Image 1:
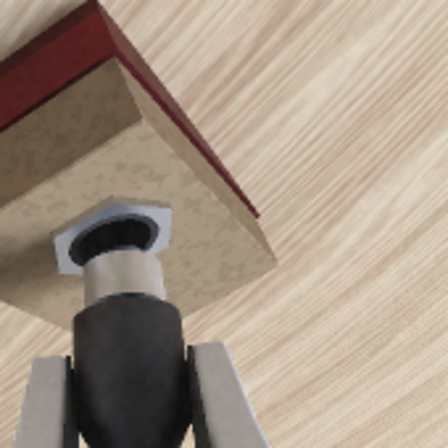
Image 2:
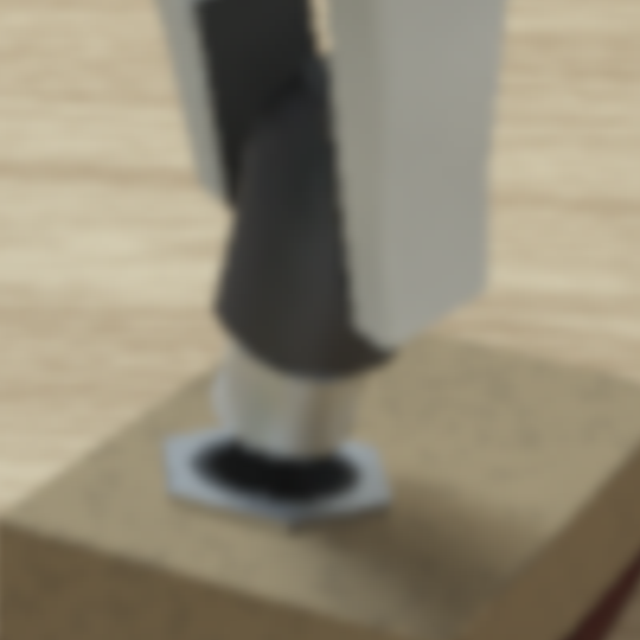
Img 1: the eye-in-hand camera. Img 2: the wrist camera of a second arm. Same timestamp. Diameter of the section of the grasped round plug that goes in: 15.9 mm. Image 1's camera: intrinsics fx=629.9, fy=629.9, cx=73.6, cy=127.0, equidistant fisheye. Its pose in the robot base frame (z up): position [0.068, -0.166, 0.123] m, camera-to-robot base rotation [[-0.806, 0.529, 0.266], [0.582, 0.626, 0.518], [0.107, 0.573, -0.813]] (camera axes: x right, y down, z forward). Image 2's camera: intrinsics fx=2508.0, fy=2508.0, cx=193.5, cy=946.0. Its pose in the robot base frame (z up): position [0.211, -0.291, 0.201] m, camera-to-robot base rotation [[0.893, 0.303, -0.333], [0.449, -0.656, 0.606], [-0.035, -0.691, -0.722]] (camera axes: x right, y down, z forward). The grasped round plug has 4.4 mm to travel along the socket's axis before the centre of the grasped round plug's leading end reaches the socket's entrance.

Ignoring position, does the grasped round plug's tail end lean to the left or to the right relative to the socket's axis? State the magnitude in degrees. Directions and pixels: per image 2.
8.1 deg right

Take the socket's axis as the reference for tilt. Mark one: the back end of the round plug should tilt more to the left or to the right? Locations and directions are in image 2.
left

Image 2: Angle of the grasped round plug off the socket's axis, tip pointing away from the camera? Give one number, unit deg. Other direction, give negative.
8.9

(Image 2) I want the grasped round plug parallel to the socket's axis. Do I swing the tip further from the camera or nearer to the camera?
nearer
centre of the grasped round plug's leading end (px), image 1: [121, 259]
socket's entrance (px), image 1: [114, 242]
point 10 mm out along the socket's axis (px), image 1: [128, 282]
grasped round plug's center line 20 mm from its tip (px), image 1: [128, 349]
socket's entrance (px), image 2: [276, 468]
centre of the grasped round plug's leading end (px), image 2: [278, 431]
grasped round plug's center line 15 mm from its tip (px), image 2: [308, 315]
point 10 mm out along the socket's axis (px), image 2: [284, 385]
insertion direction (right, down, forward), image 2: [-0.07, 0.82, 0.56]
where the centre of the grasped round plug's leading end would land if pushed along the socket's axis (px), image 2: [274, 468]
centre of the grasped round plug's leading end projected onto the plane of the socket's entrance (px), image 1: [115, 242]
